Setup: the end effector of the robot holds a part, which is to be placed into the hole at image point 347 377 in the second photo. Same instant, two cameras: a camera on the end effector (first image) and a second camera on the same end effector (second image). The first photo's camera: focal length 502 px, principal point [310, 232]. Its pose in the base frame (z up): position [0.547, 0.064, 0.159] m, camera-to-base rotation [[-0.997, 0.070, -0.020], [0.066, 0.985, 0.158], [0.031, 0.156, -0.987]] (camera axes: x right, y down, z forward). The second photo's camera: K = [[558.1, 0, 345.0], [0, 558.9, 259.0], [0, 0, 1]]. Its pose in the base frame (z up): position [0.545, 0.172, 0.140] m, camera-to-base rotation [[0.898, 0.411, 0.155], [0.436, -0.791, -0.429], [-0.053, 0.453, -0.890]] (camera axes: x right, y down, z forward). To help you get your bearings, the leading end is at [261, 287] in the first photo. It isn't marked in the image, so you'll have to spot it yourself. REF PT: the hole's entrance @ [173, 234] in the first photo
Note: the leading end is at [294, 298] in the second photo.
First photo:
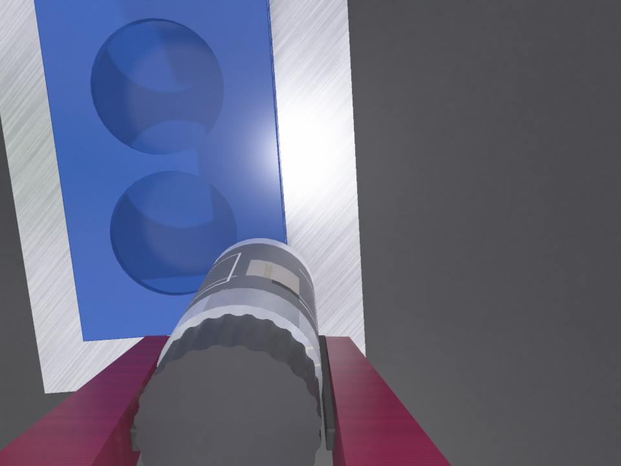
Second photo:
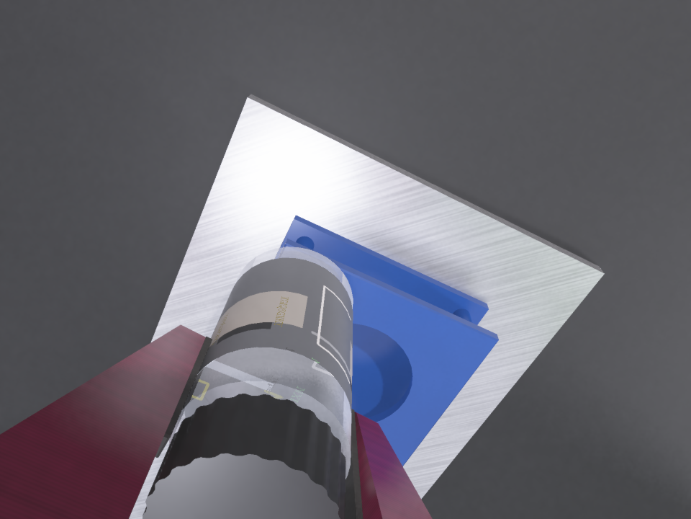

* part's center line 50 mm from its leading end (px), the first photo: [241, 375]
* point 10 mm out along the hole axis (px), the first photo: [164, 240]
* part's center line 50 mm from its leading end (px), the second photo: [262, 442]
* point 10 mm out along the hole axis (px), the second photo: [345, 403]
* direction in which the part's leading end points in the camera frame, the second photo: [0.02, -0.41, 0.91]
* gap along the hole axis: 1 mm
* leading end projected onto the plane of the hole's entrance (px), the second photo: [294, 296]
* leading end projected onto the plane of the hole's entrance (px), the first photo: [261, 286]

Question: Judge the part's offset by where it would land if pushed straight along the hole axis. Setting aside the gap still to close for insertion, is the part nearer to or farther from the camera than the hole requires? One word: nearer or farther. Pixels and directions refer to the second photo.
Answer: nearer

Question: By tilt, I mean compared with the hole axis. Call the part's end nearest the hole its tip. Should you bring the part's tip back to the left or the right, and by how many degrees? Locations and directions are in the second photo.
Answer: The right, 2°

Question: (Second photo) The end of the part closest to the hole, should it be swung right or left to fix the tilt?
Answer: It should be swung right.

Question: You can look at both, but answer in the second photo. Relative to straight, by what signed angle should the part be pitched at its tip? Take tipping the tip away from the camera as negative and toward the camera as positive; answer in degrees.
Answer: +3°

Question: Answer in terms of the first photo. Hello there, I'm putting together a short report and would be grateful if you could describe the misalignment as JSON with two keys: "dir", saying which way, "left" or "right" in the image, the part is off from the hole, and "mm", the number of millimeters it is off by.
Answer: {"dir": "right", "mm": 24}

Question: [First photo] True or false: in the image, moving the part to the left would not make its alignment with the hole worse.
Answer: True
